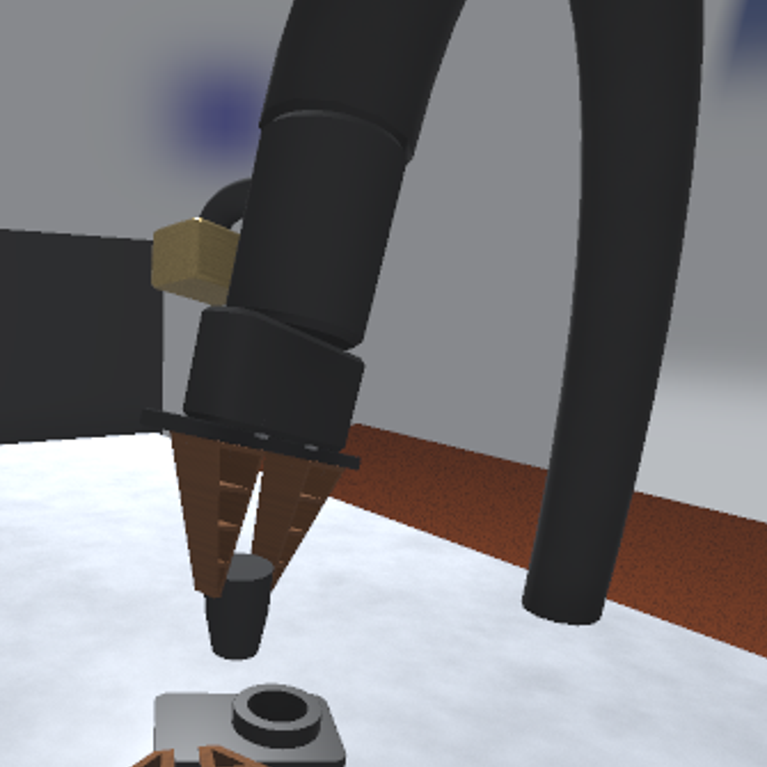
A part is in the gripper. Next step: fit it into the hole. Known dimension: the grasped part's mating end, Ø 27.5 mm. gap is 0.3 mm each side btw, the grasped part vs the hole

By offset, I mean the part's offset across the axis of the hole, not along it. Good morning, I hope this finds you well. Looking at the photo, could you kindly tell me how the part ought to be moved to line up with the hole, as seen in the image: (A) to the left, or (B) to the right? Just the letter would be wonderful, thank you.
B
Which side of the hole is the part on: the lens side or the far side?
the lens side
